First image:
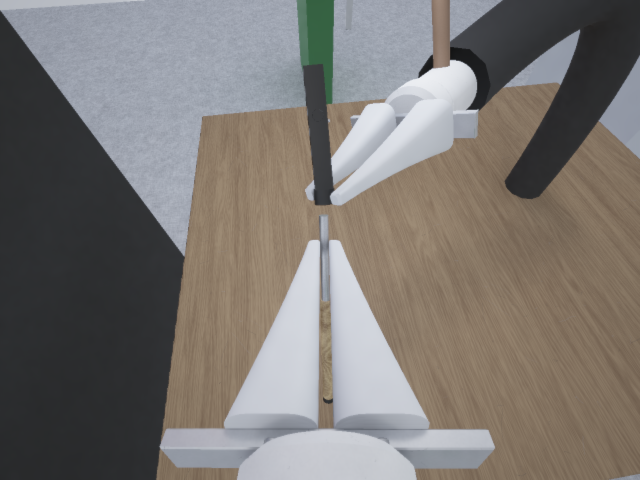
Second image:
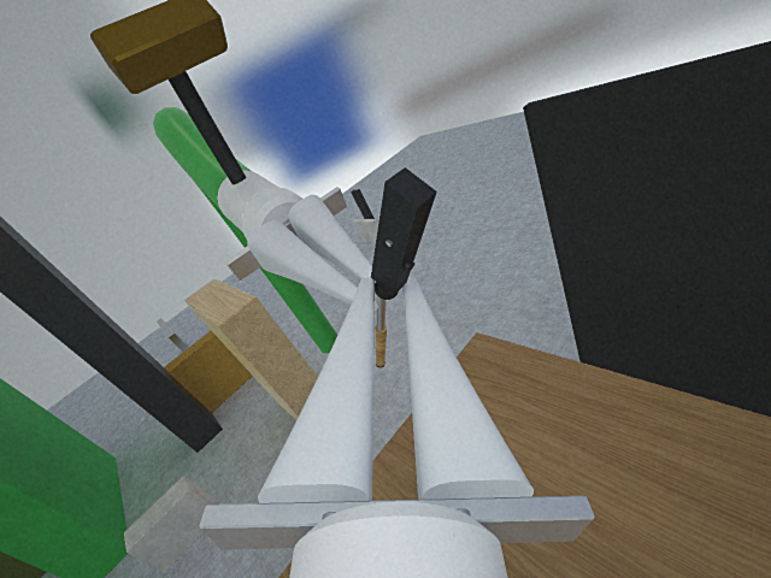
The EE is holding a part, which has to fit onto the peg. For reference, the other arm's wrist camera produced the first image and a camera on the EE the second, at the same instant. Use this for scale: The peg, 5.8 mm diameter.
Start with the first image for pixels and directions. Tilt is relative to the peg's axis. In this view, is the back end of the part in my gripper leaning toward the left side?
Yes
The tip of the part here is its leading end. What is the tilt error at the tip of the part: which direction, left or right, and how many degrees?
Right, 4°
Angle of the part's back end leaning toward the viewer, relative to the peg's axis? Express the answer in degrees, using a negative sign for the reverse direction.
-4
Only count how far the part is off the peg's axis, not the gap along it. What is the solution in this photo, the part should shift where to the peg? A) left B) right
A
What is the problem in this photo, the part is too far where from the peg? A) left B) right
B
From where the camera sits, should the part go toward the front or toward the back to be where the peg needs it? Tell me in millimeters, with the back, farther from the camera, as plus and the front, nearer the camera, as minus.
-5 mm
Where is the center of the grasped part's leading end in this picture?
[325, 203]
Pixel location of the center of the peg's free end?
[323, 215]
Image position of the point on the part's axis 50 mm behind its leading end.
[317, 118]
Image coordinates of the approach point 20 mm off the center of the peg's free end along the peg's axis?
[322, 182]
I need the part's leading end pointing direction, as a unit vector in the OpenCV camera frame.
[0.10, 0.96, 0.25]
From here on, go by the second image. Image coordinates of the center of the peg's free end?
[381, 287]
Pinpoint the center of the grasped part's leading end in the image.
[386, 289]
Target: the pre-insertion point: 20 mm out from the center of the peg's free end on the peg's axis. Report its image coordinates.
[381, 268]
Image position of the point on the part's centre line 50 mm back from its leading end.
[400, 232]
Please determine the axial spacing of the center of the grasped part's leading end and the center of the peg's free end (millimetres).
6 mm
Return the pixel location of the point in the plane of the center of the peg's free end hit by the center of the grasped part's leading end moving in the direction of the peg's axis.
[386, 294]
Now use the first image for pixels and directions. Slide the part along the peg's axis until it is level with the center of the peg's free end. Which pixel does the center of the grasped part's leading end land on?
[325, 213]
